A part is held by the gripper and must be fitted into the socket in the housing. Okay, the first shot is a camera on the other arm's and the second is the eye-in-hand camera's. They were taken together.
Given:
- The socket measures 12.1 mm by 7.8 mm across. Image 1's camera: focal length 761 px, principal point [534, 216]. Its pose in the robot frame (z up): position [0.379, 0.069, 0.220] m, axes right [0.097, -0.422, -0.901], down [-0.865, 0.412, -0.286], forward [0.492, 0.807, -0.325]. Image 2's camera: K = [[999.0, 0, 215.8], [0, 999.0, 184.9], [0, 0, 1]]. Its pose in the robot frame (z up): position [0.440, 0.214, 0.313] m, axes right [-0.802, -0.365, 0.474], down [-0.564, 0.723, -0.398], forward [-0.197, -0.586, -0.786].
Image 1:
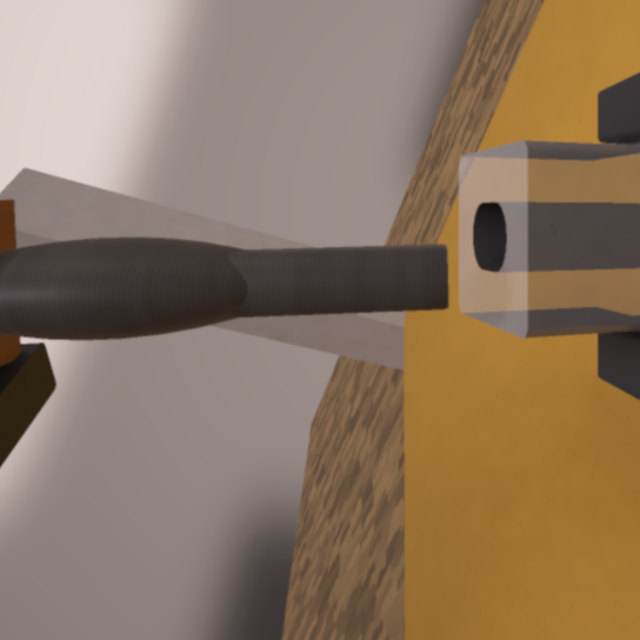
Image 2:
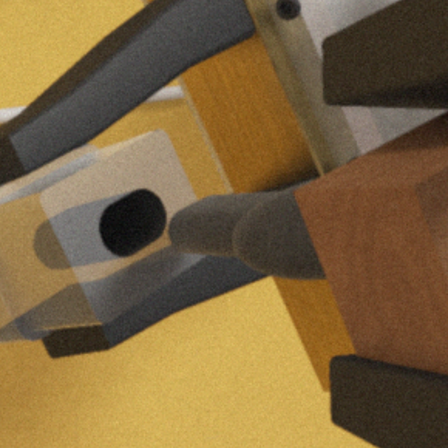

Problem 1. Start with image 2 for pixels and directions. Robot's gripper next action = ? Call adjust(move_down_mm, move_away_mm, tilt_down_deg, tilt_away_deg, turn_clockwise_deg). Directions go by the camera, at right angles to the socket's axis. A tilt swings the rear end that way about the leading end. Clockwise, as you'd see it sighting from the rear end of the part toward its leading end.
adjust(-2.2, -6.4, -5, 14, -2)

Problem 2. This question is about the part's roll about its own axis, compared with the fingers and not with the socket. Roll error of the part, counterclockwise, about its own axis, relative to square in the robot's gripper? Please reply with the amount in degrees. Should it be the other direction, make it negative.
23
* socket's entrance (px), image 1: [488, 236]
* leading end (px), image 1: [447, 275]
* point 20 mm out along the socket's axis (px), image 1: [303, 238]
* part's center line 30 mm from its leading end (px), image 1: [138, 286]
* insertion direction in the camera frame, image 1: [0.93, 0.00, 0.37]
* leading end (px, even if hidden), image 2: [199, 223]
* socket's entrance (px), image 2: [133, 222]
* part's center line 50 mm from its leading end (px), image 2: [438, 226]
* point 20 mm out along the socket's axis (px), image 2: [227, 201]
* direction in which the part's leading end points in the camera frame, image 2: [-0.46, 0.03, 0.89]
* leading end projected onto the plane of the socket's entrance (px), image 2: [172, 229]
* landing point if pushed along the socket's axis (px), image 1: [505, 274]
